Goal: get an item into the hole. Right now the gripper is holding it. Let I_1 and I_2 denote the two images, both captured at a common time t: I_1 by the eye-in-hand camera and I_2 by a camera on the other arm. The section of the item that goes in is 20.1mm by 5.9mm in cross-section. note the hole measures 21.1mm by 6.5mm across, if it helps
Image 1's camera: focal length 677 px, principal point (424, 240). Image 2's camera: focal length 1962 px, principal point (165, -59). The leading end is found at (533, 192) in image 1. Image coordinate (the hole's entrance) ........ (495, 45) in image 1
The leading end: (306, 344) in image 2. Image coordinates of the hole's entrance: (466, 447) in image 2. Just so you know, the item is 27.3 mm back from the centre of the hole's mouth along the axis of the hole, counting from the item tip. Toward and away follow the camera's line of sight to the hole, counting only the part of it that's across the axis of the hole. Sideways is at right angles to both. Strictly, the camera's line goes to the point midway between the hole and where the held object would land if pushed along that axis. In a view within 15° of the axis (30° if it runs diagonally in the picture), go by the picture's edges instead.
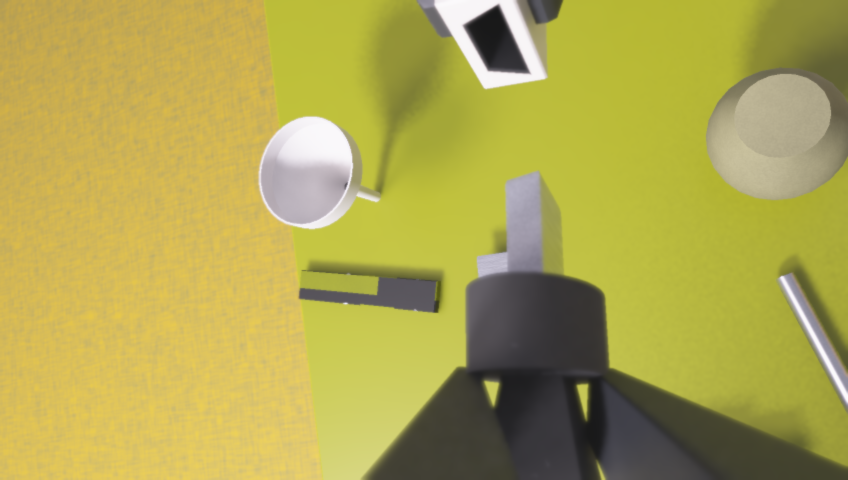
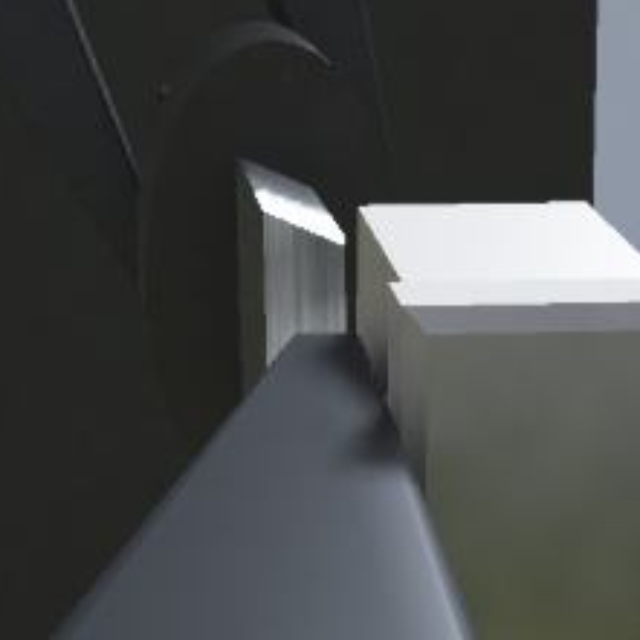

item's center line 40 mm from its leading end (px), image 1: (542, 444)
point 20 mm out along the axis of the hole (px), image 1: (495, 149)
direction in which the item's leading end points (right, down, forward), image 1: [0.01, -0.96, 0.27]
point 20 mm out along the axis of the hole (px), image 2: (404, 333)
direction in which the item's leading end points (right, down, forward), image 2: [0.06, 0.08, -0.99]
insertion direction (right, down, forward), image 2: [0.05, 0.12, -0.99]
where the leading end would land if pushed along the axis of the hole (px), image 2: (366, 502)
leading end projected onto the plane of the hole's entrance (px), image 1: (530, 49)
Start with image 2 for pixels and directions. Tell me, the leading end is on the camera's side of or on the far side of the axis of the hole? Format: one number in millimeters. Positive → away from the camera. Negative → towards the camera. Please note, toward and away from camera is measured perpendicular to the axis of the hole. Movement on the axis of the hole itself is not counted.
+0.5
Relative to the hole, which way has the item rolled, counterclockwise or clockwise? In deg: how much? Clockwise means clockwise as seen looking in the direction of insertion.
clockwise, 1.4°
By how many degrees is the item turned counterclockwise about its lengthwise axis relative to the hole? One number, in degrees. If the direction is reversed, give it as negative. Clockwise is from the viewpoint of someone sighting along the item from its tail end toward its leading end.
-1.4
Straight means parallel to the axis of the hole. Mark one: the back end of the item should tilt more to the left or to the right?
right
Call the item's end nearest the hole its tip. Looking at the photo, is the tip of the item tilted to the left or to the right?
To the right.
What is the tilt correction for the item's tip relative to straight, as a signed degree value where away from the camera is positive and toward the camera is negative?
+1.7°
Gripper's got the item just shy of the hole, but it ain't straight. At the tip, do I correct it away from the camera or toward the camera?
Away
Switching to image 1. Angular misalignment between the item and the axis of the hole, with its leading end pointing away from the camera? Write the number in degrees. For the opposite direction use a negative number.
-2.0
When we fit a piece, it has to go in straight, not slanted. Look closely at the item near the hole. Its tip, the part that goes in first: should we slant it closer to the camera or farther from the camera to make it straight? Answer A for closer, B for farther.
B
